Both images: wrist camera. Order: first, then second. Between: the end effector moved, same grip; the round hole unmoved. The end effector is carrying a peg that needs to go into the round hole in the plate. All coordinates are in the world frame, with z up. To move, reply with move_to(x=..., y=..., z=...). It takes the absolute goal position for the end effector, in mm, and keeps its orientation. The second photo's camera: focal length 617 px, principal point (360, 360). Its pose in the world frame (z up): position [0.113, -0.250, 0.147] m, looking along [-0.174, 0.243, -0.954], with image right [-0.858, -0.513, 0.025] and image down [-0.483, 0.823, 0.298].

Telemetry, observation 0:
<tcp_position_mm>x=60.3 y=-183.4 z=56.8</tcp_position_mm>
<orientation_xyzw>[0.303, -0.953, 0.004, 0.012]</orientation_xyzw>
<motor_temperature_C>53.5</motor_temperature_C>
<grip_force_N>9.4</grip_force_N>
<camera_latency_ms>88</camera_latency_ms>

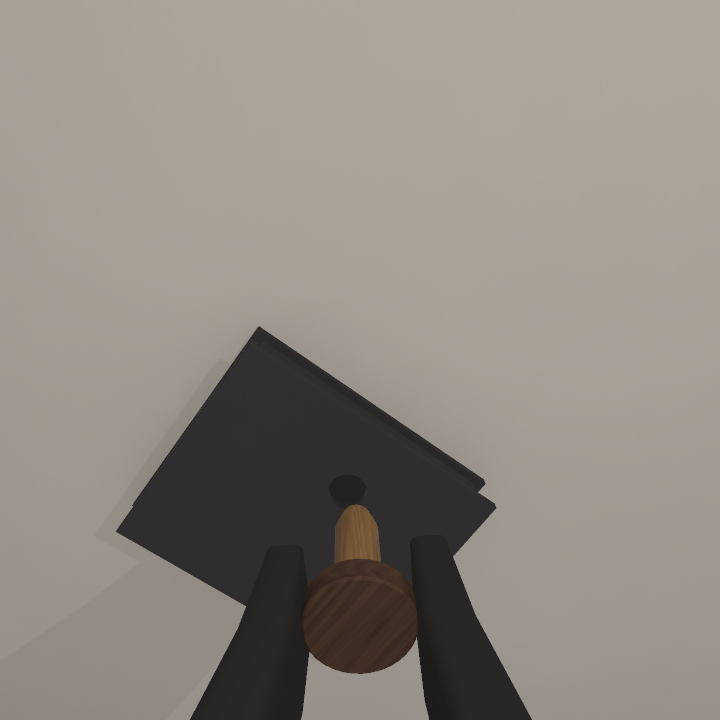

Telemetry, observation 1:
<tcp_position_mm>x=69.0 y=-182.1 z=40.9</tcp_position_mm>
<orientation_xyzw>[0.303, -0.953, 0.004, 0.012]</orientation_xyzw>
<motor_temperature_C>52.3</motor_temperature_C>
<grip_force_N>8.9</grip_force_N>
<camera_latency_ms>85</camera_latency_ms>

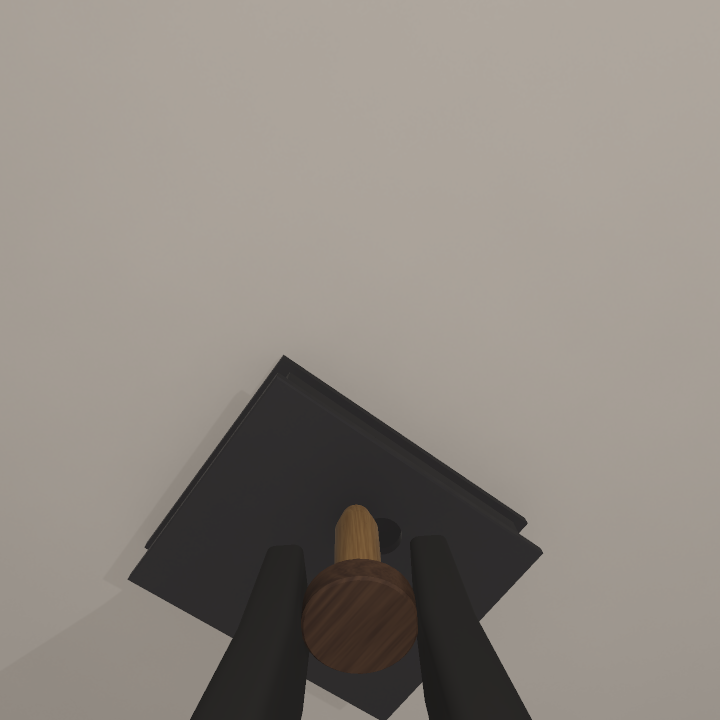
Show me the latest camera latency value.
85 ms
